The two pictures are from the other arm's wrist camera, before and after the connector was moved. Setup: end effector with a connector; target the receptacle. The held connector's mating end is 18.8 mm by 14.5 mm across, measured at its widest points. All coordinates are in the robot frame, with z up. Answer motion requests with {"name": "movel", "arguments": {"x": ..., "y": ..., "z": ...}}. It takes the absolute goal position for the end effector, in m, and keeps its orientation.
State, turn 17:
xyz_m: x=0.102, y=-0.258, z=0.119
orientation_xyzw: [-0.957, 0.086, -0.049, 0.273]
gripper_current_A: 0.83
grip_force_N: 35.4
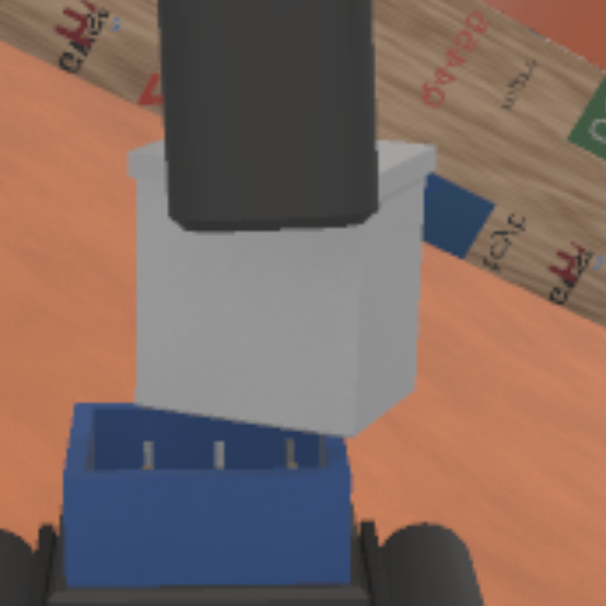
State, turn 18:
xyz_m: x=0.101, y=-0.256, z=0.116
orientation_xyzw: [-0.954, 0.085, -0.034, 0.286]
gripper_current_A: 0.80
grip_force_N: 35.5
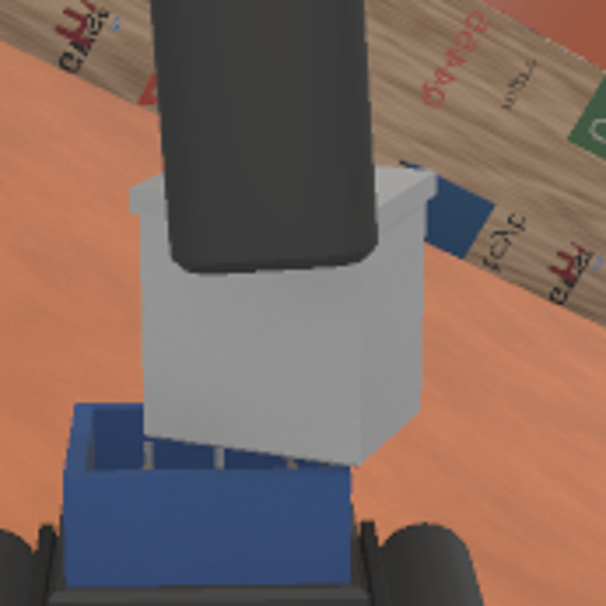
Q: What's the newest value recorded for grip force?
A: 35.5 N
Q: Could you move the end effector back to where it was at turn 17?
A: {"name": "movel", "arguments": {"x": 0.102, "y": -0.258, "z": 0.119}}
